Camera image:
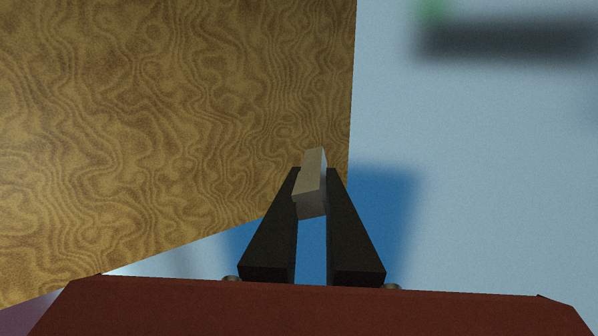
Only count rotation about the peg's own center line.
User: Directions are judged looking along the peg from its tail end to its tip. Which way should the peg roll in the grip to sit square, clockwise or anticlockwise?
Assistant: clockwise
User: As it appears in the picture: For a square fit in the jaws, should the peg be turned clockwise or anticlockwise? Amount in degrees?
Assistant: 16 degrees clockwise
